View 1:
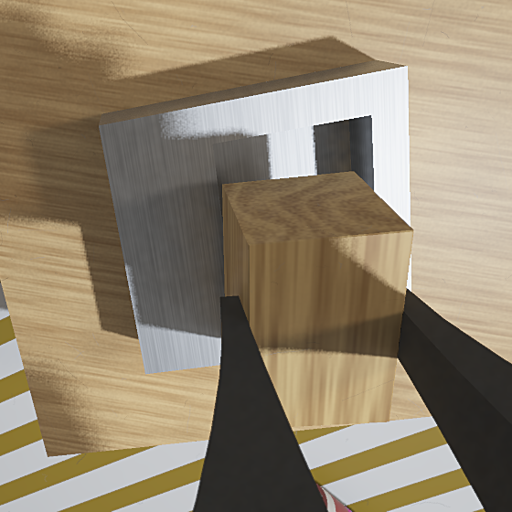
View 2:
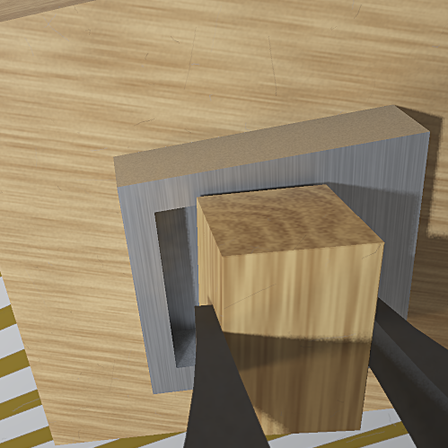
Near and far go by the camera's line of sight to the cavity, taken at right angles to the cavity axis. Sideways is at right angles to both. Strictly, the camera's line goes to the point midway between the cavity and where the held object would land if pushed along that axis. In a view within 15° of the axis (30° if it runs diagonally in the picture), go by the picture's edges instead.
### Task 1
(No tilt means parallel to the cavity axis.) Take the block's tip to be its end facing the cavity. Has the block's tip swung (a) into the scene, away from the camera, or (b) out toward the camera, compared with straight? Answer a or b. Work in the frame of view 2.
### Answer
a

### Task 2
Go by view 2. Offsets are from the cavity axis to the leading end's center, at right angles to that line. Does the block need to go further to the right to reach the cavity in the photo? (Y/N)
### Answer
N

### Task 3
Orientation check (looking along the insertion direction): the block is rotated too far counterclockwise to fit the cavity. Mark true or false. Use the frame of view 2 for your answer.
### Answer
False

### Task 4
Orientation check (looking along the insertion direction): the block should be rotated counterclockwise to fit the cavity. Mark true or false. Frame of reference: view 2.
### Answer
True

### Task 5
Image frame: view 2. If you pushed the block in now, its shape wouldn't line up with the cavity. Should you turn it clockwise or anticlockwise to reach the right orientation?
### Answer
Turn it anticlockwise.

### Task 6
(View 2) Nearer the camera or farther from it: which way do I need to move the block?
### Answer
Farther from it.

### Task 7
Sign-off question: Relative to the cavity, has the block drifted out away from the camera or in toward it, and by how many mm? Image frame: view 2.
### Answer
In toward the camera, 3.7 mm
